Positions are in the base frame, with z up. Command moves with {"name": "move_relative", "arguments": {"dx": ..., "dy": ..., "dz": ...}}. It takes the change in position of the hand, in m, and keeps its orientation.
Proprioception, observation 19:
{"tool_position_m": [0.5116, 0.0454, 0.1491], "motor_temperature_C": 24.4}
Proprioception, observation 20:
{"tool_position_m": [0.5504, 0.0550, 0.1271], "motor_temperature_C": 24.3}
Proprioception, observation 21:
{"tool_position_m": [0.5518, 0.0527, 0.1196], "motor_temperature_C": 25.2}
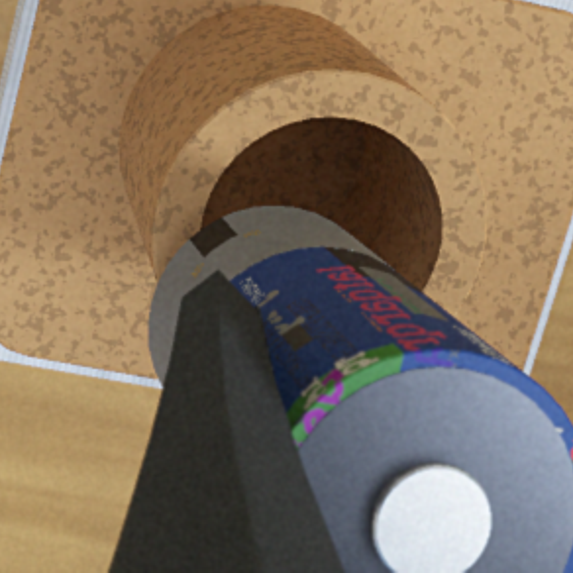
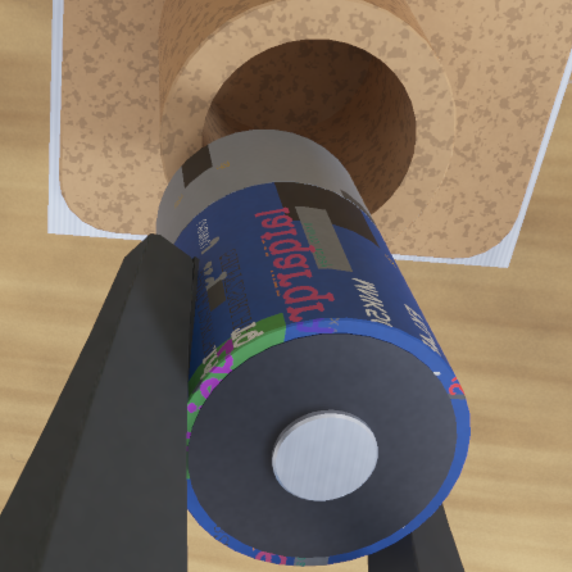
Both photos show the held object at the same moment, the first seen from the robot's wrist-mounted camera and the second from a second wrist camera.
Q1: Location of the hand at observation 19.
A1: [0.5116, 0.0454, 0.1491]

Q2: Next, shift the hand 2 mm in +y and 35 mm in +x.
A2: {"name": "move_relative", "arguments": {"dx": 0.0350, "dy": 0.0020, "dz": 0.0000}}
